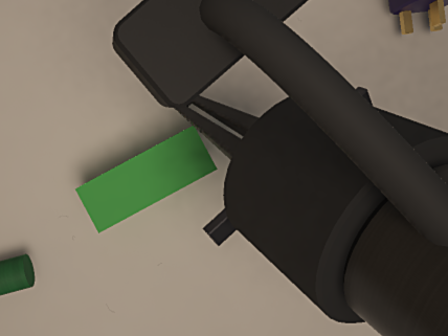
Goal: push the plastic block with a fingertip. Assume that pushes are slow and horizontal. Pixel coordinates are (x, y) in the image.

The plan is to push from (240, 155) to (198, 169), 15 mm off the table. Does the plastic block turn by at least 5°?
No
